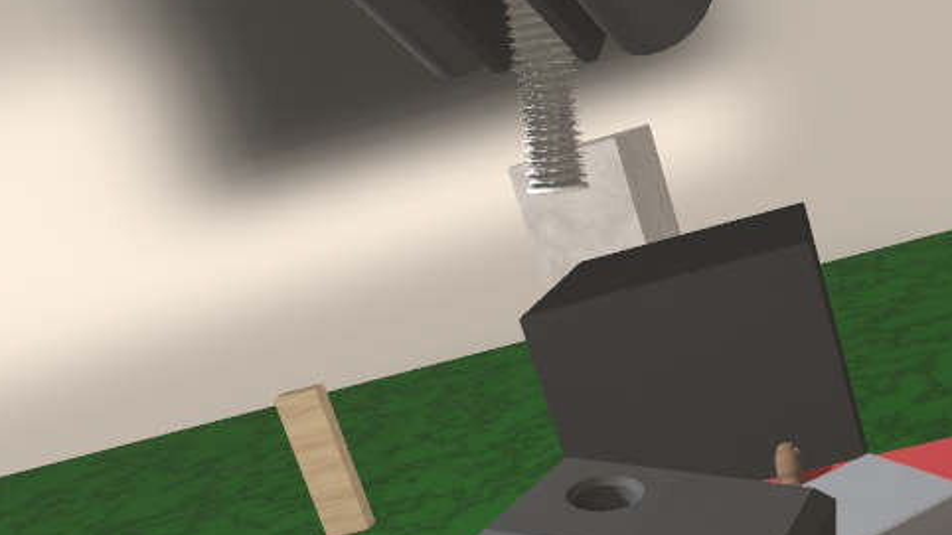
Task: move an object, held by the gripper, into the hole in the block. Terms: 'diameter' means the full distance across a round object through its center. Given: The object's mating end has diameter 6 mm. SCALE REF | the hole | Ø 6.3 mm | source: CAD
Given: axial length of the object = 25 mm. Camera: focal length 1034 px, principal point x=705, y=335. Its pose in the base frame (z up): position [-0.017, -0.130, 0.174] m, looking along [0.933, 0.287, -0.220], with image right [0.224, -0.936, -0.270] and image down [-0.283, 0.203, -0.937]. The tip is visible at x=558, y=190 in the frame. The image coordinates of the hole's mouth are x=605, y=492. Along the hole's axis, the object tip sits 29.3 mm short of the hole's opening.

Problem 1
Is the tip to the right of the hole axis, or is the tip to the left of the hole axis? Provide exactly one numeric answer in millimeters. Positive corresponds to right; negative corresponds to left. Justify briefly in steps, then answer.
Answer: Tip at x=558, y=190, hole at x=605, y=492
Gap along the axis ≈ 29.3 mm
Pushed straight in, it lands at x=581, y=476
Its miss has a component of 22.2 px left
Scale that way ≈ 10.07 px/mm
Offset = 22.2 / 10.07 = 2.2 mm
Answer: -2.2
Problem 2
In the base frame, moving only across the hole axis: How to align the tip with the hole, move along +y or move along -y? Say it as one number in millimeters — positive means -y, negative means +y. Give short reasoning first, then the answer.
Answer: Move right ≈ 2.2 mm, along [0.35, -0.91, -0.22]
Move to the far side ≈ -4.3 mm, along [0.94, 0.34, 0.11]
y: 2.2 × -0.91 + -4.3 × 0.34 = -3.5 mm
Answer: +3.5
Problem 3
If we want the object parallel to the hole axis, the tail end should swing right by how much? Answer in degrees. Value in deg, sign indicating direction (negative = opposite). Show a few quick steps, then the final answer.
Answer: Tip at x=558, y=190
10 mm back along its center line: x=546, y=80
If it were straight, that would be at x=550, y=80
The difference has a component of 4.3 px left
At about 11.13 px/mm, that's 4.3 / 11.13 = 0.4 mm
Its tail end leans asin(0.4 / 10) = 2° that way, so its tip points right
Answer: +2
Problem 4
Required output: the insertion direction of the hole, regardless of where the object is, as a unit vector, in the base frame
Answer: [0.02, 0.25, -0.97]
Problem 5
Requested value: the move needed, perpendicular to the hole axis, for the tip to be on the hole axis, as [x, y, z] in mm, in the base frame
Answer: [-3.2, -3.4, -1.0]
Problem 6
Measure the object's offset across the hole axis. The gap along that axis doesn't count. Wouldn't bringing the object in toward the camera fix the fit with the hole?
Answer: Yes
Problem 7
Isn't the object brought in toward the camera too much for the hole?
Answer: No
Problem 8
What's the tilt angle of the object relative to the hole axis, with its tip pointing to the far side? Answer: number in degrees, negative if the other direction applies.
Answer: -5
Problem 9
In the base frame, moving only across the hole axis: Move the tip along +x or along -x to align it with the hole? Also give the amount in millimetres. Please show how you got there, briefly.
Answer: Move right ≈ 2.2 mm, along [0.35, -0.91, -0.22]
Move to the far side ≈ -4.3 mm, along [0.94, 0.34, 0.11]
x: 2.2 × 0.35 + -4.3 × 0.94 = -3.3 mm
Answer: -x, 3.3 mm
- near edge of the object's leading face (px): x=558, y=193
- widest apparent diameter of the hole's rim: 64 px
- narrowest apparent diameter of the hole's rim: 28 px
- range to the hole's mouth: 10.3 cm
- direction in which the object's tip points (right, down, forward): [0.09, 0.97, 0.22]
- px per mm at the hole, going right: 10.2
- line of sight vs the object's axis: 86°
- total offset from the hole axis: 4.8 mm
